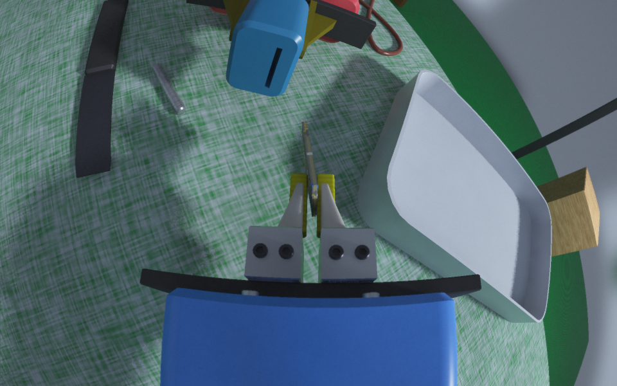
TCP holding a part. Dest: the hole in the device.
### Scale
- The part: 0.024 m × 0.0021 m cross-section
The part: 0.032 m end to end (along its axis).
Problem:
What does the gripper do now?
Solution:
Swing the part's rear end 9° to the left and 7° away from the viewer, pivoting on its leading end. Roll it 20° clockwise, as seen from its rear end. Move the part 19 mm to the left and 18 mm toward the viewer. Then slide it straight in.
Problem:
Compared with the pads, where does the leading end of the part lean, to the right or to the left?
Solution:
Left
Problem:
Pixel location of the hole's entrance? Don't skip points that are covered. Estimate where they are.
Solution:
[272, 69]
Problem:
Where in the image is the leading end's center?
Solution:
[305, 140]
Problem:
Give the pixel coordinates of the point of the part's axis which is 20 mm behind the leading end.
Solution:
[310, 177]
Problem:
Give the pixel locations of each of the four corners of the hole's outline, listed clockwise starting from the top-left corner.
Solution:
[277, 47], [282, 48], [269, 88], [264, 87]
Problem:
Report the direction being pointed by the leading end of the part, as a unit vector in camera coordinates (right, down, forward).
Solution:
[-0.12, -0.85, 0.52]
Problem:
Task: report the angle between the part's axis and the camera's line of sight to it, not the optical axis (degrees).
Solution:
48
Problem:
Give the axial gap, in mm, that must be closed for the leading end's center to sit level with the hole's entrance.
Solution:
24 mm
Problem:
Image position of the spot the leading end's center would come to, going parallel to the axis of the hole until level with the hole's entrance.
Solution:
[308, 102]
